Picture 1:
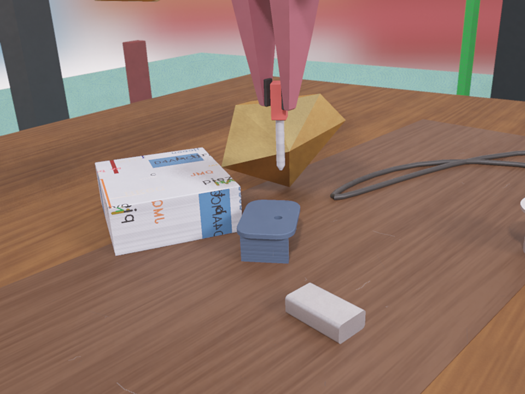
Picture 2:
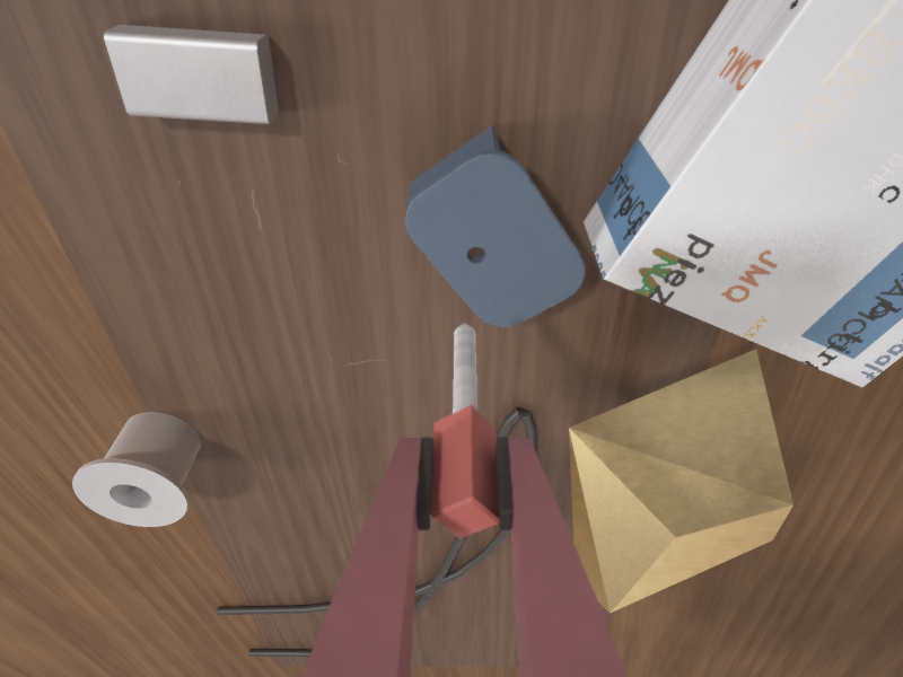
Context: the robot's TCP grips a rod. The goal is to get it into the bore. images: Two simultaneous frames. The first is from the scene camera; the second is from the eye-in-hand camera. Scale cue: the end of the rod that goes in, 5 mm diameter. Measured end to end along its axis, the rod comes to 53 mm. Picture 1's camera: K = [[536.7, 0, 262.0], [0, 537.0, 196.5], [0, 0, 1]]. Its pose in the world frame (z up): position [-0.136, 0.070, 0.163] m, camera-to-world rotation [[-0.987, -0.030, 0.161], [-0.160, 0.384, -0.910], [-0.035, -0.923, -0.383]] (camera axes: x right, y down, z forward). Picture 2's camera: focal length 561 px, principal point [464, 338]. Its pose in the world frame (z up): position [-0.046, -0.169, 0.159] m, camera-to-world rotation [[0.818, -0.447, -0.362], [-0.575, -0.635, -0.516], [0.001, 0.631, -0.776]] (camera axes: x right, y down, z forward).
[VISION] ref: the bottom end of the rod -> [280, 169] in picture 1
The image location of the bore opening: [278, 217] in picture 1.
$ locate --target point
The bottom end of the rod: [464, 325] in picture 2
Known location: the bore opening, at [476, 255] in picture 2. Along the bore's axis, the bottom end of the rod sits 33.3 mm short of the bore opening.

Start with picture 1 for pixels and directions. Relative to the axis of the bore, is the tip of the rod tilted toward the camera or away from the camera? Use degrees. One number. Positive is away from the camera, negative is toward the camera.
0

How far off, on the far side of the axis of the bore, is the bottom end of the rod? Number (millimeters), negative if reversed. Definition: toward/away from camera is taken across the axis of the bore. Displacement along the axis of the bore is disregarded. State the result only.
-2.3

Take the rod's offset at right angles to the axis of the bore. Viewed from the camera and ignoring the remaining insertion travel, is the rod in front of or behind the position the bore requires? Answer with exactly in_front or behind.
in_front

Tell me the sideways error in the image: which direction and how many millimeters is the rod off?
Right, 2.4 mm

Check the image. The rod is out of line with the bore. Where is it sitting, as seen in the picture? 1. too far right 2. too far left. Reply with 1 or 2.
1

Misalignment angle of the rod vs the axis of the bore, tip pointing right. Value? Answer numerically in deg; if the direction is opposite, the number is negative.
0
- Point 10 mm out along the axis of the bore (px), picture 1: [277, 203]
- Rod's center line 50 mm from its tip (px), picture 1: [278, 87]
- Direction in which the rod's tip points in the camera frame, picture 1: [0.04, 0.92, 0.38]
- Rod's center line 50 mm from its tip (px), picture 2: [465, 503]
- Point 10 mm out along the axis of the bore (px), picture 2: [477, 273]
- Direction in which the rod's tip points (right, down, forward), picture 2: [0.00, -0.63, 0.78]
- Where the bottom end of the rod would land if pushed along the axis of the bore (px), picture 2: [464, 254]
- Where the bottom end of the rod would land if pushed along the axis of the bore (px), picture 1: [282, 219]

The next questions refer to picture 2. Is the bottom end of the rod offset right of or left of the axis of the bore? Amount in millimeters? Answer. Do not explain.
Left, 3.4 mm

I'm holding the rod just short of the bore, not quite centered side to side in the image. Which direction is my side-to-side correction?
Rightward.

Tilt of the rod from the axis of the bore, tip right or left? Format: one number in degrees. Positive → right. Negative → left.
0

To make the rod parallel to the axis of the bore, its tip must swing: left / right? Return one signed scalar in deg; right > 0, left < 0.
0
